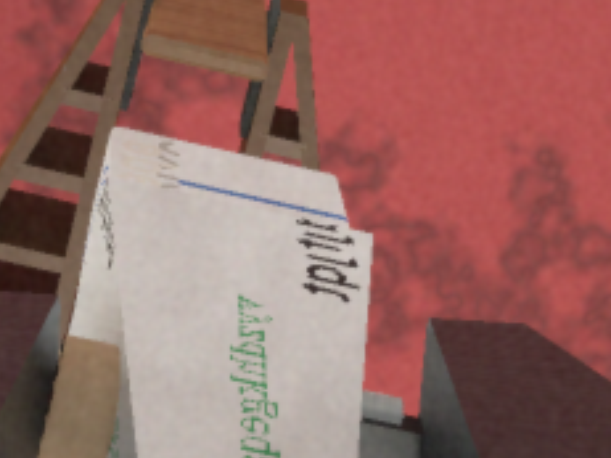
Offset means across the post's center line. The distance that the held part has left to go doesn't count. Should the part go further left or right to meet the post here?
left

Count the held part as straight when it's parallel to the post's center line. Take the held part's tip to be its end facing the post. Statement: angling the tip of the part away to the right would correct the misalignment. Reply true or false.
true

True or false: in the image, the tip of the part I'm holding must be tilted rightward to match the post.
True

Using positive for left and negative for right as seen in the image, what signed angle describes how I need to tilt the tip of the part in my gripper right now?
-2°

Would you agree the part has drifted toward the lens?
No

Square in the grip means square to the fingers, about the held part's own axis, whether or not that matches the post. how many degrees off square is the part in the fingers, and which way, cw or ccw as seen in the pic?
11° cw

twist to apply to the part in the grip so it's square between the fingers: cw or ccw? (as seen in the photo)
ccw
